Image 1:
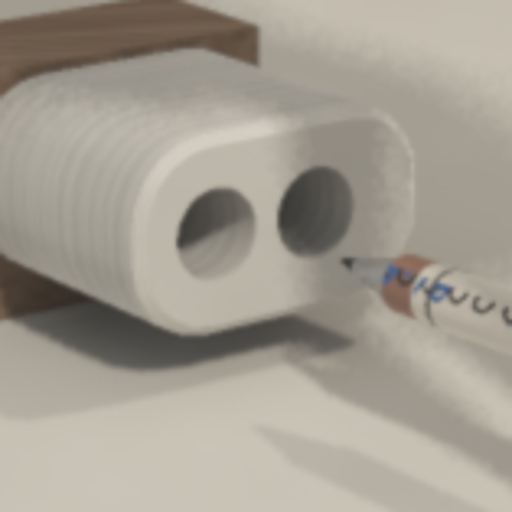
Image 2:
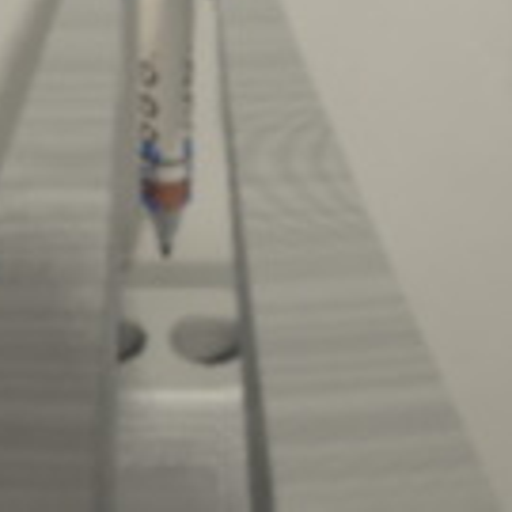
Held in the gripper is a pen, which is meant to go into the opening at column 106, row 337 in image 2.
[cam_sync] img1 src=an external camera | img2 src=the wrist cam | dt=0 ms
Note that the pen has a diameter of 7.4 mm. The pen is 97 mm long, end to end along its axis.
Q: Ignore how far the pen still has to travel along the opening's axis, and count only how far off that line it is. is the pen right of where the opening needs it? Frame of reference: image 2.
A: yes

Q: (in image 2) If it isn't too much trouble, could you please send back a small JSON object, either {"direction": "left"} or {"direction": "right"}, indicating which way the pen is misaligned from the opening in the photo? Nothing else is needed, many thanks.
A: {"direction": "right"}

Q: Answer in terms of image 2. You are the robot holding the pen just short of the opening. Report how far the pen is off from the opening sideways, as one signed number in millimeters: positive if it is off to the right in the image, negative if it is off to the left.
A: +9 mm
